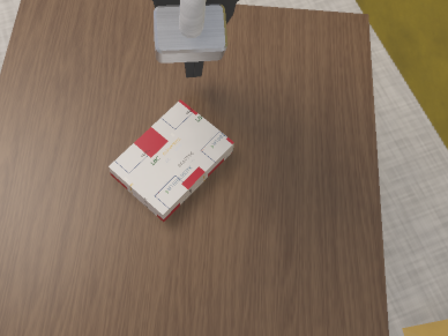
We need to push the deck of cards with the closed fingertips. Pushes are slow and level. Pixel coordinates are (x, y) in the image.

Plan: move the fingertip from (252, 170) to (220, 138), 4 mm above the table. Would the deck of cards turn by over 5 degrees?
Yes
